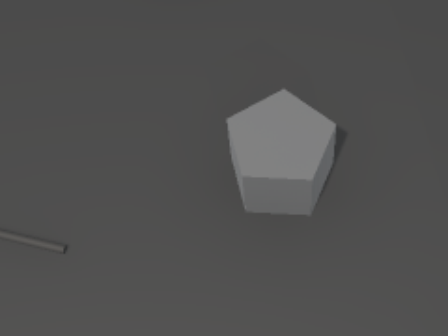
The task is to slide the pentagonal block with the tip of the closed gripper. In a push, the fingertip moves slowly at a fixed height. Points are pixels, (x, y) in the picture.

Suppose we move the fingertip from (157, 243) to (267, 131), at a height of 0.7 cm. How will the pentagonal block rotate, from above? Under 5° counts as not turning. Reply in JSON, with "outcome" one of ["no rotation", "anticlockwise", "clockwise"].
{"outcome": "clockwise"}
